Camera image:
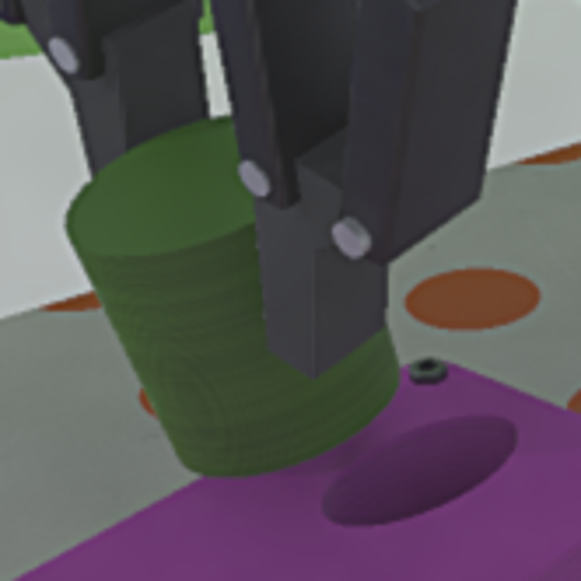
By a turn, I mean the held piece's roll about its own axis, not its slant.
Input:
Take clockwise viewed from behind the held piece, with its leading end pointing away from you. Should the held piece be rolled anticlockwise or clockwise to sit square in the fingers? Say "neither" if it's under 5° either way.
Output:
anticlockwise

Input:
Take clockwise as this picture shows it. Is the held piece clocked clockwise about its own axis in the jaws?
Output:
yes

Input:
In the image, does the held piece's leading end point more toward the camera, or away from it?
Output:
away
